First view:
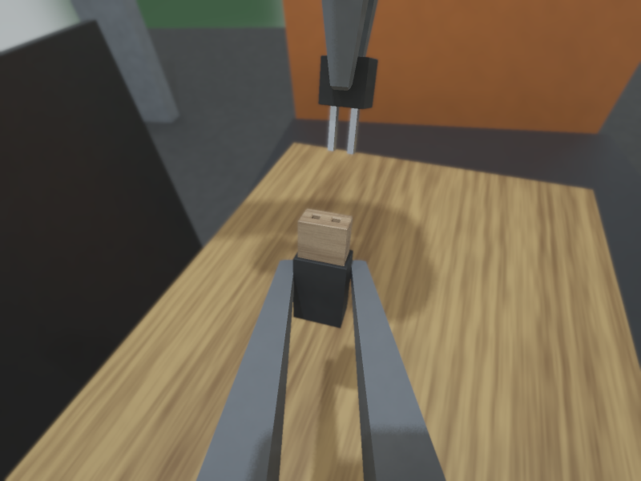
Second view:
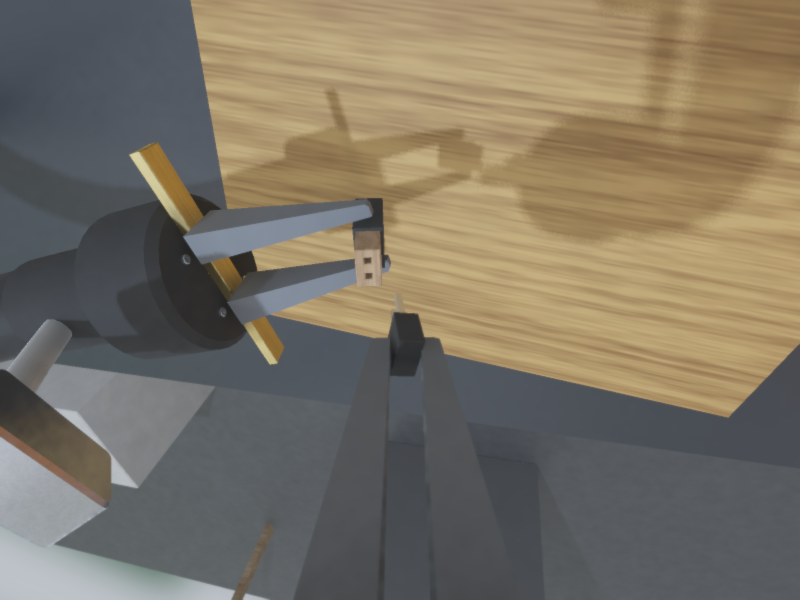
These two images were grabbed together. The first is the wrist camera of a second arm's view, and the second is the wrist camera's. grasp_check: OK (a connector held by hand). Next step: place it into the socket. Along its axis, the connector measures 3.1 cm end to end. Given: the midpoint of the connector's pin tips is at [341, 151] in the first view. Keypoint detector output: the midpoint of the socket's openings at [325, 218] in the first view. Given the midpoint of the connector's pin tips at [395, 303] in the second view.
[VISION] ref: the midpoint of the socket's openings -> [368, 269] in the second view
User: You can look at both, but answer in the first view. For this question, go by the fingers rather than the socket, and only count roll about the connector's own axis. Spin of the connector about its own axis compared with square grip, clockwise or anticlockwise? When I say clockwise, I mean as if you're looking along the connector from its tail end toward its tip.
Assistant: clockwise
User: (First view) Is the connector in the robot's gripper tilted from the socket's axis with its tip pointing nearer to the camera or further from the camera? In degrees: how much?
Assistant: 5° nearer
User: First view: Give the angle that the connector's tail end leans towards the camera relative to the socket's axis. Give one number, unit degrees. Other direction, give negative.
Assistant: -5
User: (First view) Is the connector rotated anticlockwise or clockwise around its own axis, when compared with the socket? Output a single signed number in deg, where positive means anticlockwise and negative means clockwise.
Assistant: -12
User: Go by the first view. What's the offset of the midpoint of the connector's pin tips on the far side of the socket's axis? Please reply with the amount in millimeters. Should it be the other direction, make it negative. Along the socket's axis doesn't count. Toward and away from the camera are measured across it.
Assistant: +10.5
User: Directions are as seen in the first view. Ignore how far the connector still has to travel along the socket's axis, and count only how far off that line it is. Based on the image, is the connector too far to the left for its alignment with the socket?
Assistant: No
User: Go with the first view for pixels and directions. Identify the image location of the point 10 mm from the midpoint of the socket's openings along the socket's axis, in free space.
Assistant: [327, 194]
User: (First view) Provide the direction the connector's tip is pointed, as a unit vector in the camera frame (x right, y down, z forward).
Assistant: [-0.06, 0.89, 0.45]
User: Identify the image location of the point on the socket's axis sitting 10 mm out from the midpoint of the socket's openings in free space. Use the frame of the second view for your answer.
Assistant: [367, 282]
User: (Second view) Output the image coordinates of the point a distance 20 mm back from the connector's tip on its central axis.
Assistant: [402, 337]
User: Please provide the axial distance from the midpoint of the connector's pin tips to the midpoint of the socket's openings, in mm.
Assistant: 22.8
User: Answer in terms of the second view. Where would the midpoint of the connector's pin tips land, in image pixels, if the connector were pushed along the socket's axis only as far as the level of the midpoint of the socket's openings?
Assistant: [394, 271]
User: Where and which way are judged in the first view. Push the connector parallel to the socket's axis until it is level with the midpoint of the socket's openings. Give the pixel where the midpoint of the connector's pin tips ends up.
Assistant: [337, 206]
